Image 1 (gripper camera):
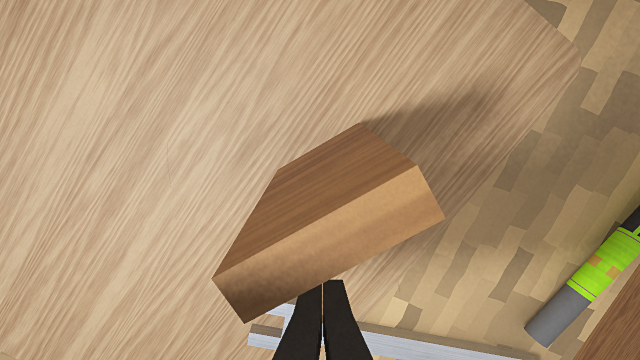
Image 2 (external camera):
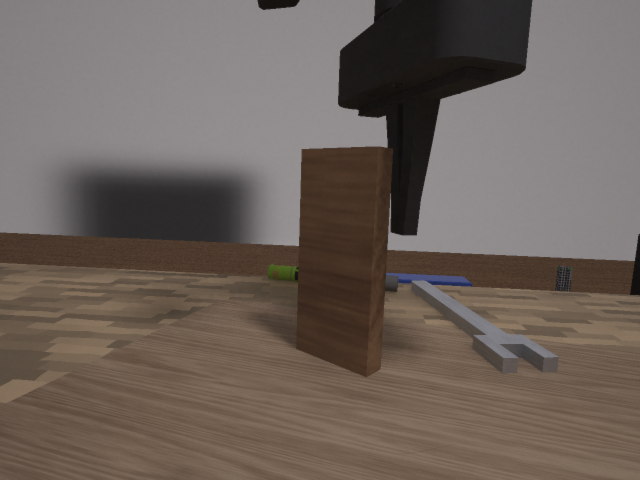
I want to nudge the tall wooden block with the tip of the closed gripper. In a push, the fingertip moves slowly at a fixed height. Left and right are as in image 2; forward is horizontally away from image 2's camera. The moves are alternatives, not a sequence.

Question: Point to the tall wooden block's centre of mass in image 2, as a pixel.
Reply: (340, 257)

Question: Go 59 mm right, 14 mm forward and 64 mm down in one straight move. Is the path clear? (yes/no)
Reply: yes

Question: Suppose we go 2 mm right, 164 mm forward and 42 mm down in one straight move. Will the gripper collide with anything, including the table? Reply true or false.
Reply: false

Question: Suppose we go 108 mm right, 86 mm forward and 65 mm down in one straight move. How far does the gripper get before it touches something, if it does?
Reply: All the way
